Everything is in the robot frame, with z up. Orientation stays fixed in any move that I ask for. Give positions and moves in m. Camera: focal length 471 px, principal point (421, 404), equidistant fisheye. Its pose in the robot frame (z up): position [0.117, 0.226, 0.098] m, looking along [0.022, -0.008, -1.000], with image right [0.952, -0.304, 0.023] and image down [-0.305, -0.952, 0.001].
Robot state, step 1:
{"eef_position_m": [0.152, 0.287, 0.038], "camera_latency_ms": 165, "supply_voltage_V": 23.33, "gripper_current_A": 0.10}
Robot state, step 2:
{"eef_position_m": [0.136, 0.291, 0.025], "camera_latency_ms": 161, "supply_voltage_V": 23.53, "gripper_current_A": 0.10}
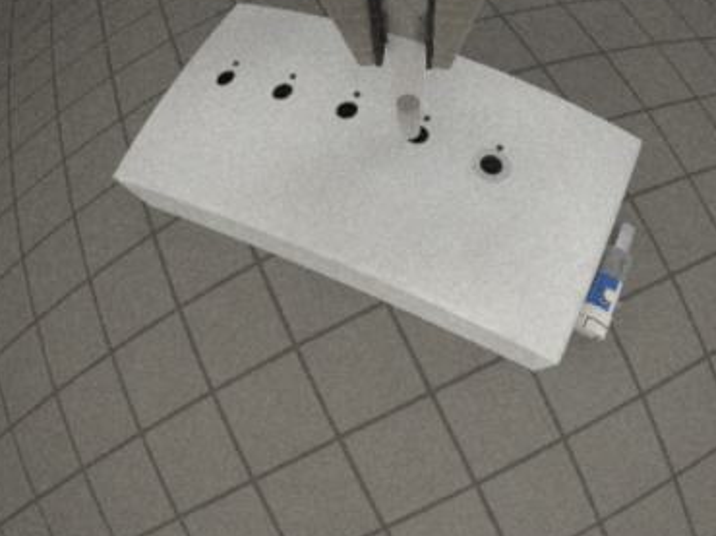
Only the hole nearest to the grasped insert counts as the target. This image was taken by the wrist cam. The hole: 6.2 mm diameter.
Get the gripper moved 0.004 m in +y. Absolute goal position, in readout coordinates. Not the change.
[0.136, 0.295, 0.025]

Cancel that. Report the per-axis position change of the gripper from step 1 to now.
[-0.016, 0.004, -0.013]

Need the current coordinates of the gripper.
[0.136, 0.291, 0.025]

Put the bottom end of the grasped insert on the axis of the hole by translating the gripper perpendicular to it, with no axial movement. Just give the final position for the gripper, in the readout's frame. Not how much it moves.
[0.139, 0.292, 0.025]
